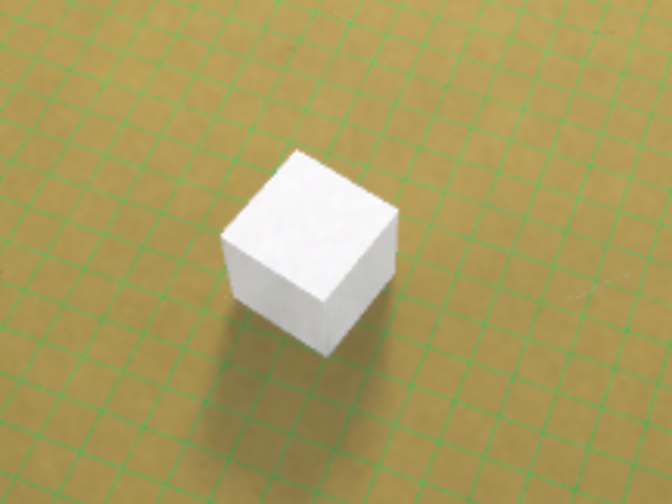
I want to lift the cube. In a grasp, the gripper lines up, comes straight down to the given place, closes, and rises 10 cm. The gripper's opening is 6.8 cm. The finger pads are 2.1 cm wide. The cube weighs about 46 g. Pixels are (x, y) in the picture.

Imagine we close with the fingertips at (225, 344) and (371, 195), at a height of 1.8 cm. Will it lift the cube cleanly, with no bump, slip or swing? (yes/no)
yes
